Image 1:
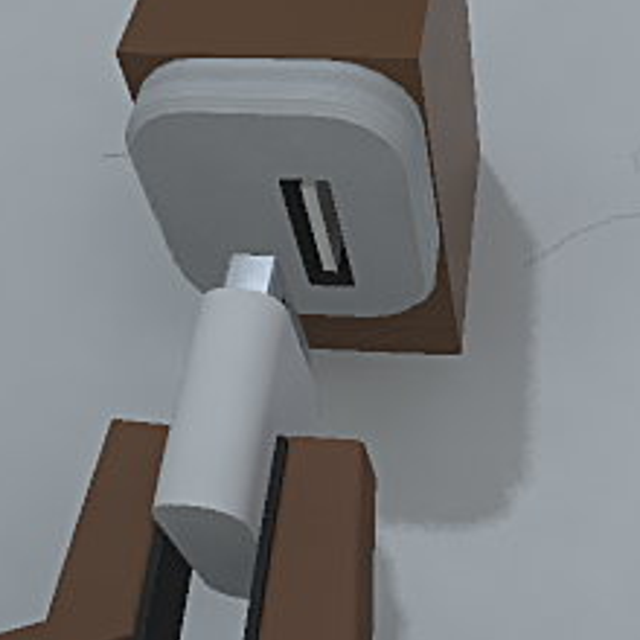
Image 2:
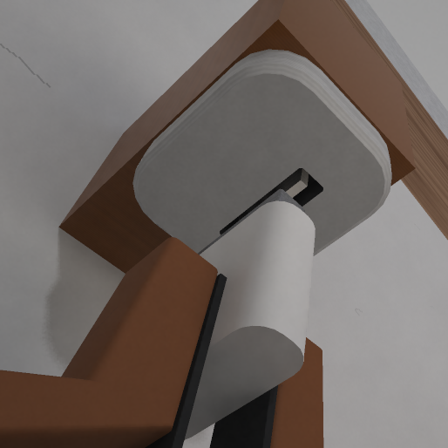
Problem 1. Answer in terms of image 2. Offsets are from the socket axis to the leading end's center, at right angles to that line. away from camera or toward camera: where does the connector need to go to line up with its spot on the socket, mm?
away from camera, 2.4 mm
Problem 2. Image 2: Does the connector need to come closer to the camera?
No.
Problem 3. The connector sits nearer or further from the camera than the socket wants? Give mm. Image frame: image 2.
Nearer, 2.4 mm.
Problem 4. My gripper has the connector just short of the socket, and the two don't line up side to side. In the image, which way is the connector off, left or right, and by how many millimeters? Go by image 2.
Left, 3.0 mm
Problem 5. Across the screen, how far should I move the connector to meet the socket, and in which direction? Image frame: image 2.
3.0 mm to the right
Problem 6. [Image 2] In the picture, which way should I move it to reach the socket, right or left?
right
